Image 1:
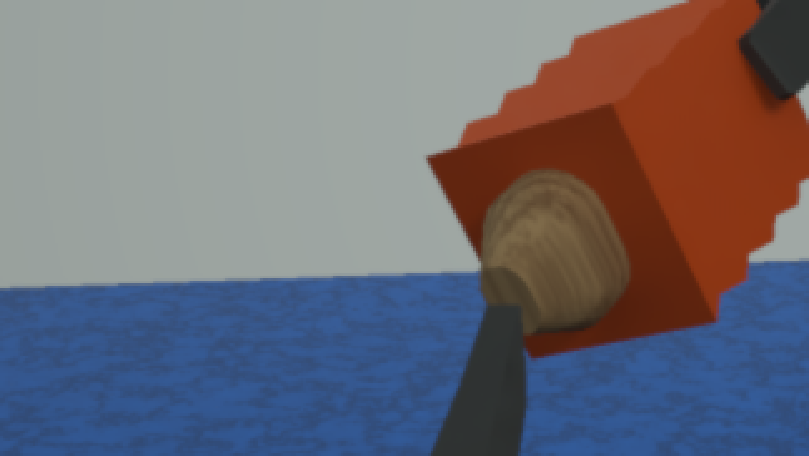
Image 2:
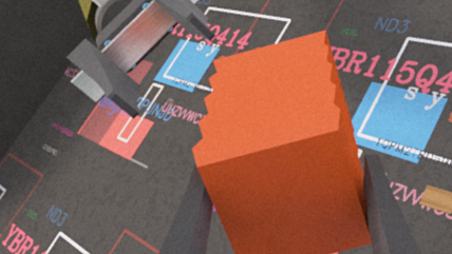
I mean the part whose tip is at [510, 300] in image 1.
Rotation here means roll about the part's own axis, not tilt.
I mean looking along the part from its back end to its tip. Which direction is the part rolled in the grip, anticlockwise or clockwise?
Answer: Anticlockwise
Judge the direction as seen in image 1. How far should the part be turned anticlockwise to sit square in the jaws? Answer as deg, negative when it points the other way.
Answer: 16
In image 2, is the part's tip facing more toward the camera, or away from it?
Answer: Away
